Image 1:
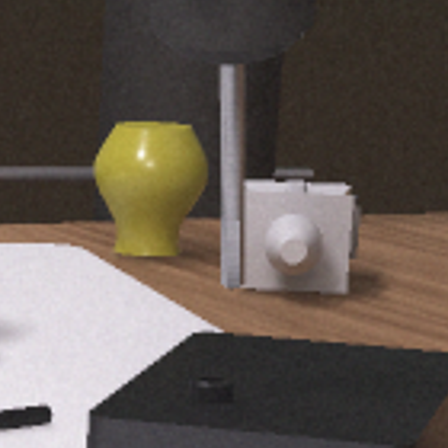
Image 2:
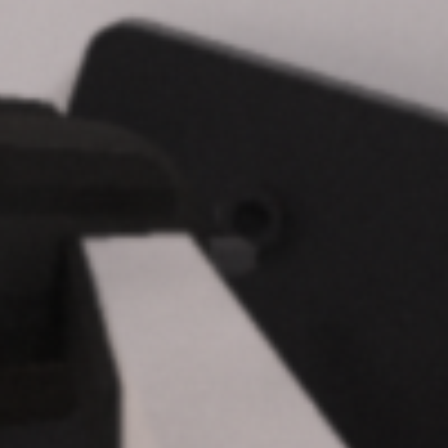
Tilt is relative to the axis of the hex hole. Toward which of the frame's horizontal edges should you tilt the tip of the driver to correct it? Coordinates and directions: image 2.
Toward the top edge
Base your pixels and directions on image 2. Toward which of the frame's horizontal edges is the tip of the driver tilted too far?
Toward the bottom edge
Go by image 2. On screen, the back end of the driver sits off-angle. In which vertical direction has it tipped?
Up
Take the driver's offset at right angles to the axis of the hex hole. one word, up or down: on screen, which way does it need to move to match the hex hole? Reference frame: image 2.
up
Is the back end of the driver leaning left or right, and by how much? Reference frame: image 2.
Left, 17°
